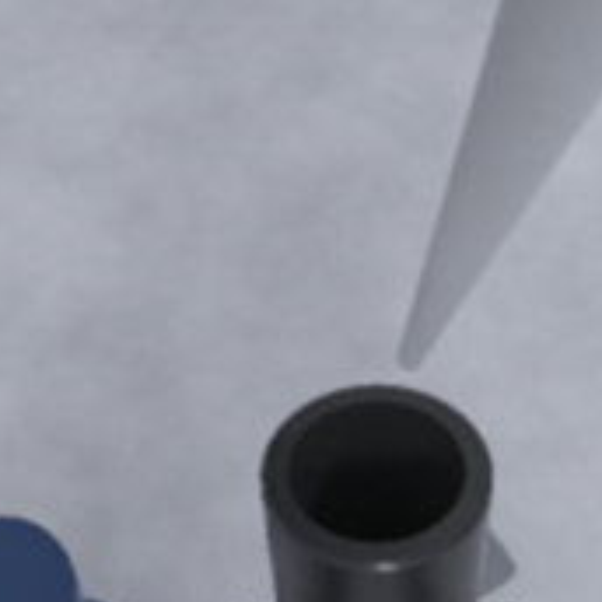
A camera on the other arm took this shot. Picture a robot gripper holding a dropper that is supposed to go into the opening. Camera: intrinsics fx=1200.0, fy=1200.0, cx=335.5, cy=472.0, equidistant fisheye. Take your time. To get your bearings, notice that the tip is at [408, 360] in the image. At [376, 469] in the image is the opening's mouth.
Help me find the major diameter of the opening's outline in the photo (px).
179 px
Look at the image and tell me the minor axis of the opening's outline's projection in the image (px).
142 px
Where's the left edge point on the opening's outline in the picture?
[287, 467]
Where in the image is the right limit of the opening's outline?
[466, 470]
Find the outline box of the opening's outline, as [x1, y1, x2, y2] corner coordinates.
[287, 401, 466, 543]
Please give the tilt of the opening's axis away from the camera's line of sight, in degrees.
38 degrees
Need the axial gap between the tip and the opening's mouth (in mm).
10 mm
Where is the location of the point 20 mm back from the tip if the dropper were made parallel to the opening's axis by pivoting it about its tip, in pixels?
[413, 169]
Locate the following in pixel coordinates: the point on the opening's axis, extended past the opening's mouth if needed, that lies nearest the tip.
[376, 390]
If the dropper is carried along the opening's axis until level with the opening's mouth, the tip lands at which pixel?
[406, 439]
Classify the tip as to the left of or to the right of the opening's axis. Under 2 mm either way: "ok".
right
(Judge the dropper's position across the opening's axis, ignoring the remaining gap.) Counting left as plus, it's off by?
-3 mm
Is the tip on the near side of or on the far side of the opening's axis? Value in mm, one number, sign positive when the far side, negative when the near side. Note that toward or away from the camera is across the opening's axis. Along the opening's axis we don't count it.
+3
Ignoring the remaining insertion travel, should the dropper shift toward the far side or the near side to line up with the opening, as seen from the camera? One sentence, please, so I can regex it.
It should shift toward the near side.
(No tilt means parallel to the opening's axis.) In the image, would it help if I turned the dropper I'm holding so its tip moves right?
Yes
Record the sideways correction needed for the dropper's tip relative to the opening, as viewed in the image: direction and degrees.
Right, 15°
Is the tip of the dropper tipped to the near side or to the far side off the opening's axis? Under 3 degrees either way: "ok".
far side
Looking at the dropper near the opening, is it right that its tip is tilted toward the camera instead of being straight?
No
